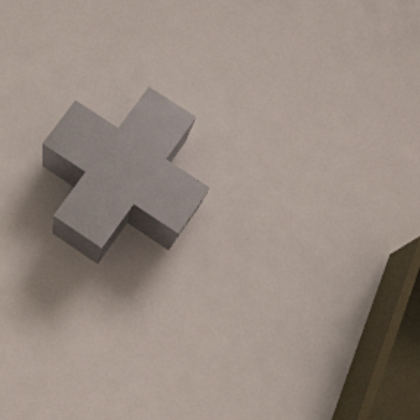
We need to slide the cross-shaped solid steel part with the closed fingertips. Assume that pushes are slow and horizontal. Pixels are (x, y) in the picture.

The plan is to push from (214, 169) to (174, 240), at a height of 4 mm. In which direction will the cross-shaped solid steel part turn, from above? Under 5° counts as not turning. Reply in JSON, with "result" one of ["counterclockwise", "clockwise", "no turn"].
{"result": "clockwise"}
